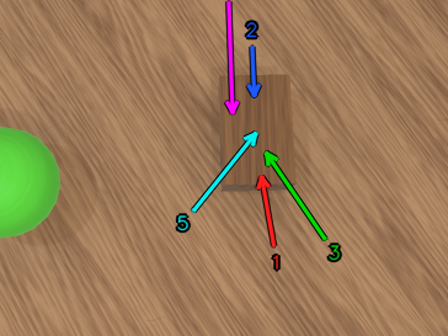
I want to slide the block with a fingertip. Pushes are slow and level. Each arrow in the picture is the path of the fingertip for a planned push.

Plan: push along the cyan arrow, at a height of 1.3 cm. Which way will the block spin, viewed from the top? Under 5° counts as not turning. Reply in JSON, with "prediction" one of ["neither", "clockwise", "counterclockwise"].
{"prediction": "counterclockwise"}
